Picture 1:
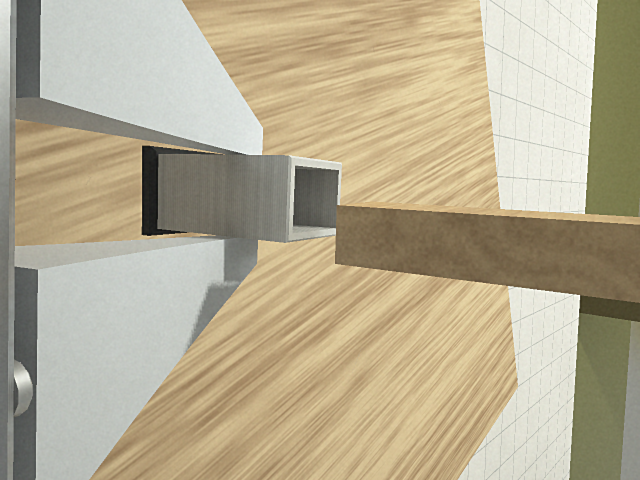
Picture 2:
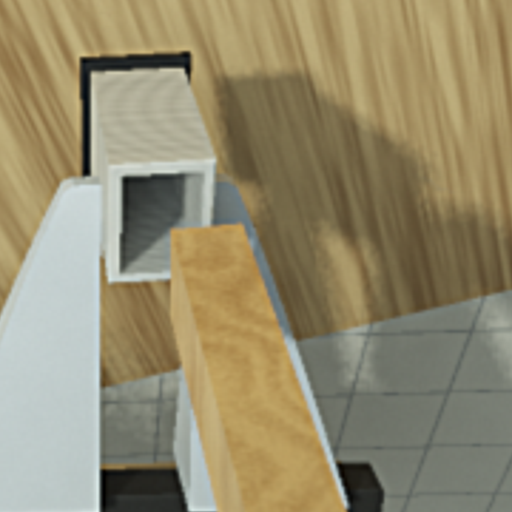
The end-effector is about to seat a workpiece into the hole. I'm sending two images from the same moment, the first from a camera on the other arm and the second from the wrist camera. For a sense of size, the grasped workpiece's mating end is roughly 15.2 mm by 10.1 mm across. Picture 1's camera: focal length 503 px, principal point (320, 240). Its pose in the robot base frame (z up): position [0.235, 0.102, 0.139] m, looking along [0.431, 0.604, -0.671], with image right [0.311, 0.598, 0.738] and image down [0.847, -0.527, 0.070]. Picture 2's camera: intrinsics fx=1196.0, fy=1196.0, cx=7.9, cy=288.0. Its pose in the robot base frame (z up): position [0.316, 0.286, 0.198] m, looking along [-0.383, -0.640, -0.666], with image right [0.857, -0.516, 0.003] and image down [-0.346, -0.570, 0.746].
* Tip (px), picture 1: (354, 230)
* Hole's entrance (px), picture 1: (317, 199)
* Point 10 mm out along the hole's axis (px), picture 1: (364, 202)
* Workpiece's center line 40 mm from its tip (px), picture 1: (605, 253)
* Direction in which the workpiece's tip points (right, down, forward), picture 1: [-0.87, -0.09, 0.48]
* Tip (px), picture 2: (205, 271)
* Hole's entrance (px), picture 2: (161, 224)
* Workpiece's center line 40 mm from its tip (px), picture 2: (261, 462)
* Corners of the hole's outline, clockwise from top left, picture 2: (120, 175), (204, 171), (199, 270), (119, 274)
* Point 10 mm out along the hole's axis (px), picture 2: (170, 261)
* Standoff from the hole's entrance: 9.5 mm
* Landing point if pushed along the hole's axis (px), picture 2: (195, 236)
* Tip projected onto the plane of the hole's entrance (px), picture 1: (310, 226)
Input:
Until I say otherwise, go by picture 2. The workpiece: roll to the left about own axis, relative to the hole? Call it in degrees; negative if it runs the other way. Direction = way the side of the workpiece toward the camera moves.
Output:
1.9
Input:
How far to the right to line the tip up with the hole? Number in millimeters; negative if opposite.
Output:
-4.4
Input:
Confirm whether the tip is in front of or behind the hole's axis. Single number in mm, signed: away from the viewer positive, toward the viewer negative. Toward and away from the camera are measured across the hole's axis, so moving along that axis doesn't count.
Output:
3.7
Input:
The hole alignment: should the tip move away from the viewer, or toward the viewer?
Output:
Toward
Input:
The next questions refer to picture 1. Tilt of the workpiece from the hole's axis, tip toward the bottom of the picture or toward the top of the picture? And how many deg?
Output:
0.0°
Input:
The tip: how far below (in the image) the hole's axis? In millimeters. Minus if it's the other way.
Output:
5.3
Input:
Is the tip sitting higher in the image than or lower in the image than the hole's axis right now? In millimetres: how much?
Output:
Lower, 5.3 mm
